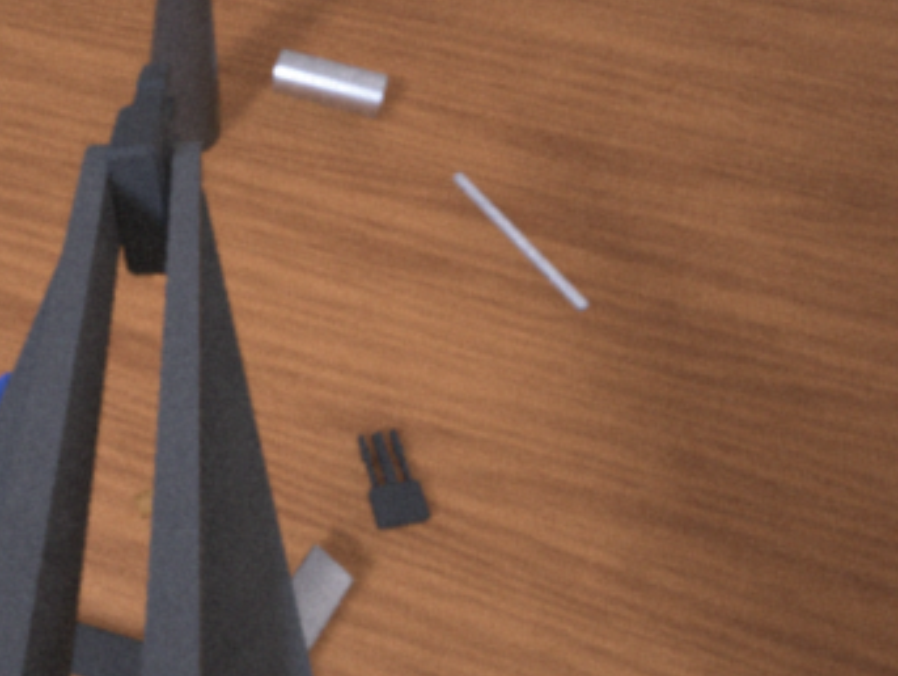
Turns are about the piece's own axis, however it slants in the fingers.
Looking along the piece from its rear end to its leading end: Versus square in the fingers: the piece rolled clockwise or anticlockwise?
anticlockwise
